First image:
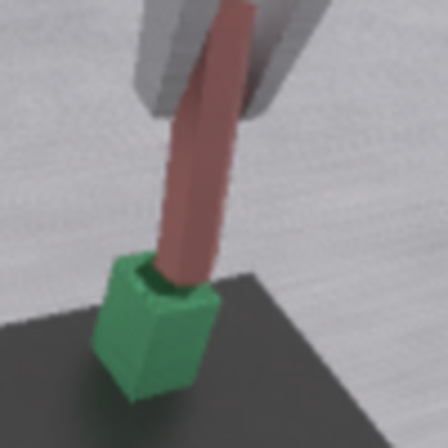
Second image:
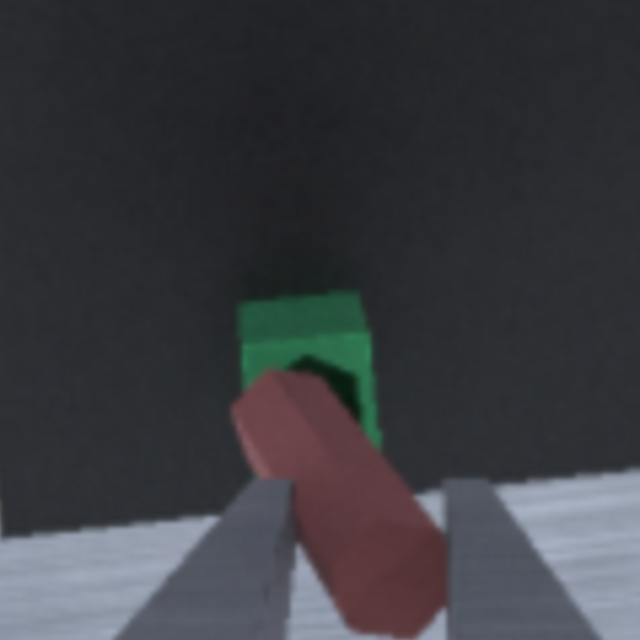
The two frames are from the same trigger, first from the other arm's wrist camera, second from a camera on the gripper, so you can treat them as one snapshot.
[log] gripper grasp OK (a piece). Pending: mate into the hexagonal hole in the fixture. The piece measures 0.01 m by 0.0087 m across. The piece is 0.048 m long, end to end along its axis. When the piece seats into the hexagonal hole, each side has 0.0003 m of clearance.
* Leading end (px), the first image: (186, 264)
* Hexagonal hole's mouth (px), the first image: (168, 277)
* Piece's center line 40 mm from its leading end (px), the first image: (214, 57)
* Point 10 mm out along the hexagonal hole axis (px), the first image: (183, 229)
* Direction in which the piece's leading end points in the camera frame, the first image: [-0.25, 0.61, 0.75]
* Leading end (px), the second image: (283, 417)
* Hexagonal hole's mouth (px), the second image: (311, 409)
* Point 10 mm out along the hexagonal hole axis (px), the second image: (315, 436)
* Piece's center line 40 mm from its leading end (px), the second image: (371, 546)
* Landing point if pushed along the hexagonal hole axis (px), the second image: (282, 411)
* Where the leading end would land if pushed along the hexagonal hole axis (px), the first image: (183, 274)
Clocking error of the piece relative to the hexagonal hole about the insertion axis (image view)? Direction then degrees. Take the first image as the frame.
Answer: CCW 12 deg
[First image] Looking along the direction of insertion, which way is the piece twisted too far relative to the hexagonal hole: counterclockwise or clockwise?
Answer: counterclockwise
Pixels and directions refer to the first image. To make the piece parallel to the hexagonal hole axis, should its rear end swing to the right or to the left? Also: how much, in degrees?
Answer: Right, 7 degrees
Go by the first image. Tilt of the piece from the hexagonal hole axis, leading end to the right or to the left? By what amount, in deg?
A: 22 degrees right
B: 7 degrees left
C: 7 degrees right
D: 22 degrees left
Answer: C
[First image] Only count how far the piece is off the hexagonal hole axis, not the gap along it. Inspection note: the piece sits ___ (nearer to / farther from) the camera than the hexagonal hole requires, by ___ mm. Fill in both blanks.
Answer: Farther from, 2 mm
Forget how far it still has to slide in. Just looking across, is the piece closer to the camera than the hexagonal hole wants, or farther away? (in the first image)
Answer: farther away
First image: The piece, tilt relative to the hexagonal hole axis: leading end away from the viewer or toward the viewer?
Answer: Away
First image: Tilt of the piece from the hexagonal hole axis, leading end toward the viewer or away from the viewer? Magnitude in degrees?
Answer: Away, 5 degrees
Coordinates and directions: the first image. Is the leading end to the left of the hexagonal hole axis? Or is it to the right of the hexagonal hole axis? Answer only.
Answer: Right
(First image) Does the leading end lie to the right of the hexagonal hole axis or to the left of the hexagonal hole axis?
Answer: Right
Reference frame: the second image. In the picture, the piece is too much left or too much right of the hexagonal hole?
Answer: Too much left
